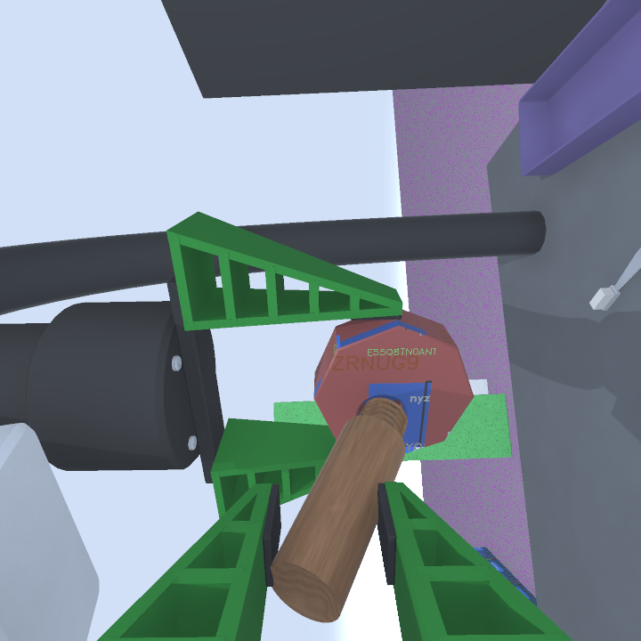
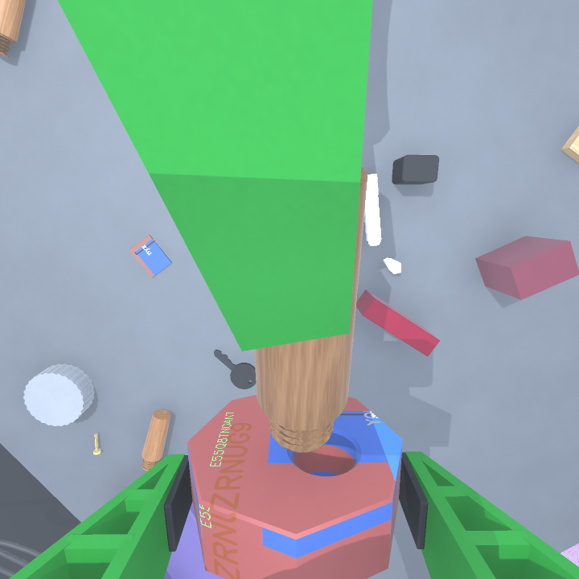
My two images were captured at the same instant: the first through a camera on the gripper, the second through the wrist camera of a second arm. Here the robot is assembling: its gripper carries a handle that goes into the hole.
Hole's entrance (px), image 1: [381, 415]
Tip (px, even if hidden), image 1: [385, 416]
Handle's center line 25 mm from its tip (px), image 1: [360, 468]
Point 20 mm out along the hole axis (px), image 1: [390, 456]
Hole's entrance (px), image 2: [323, 449]
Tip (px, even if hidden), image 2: [301, 423]
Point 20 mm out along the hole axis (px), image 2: [324, 375]
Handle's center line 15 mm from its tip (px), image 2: [302, 384]
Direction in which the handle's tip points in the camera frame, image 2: [0.01, 0.79, 0.61]
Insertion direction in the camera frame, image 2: [0.02, 0.97, 0.23]
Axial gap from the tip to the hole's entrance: 7 mm
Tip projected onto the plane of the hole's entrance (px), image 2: [301, 449]
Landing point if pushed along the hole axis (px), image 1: [382, 402]

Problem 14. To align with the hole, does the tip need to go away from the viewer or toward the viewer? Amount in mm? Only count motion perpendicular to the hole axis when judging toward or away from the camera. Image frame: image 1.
5 mm away

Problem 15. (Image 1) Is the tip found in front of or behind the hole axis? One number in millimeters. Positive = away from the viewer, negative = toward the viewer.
-5

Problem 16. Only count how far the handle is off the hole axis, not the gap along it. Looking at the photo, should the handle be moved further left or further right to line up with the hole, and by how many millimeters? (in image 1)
Further left, 1 mm

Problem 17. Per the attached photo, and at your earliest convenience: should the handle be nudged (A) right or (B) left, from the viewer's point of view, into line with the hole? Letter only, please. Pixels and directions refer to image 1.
B
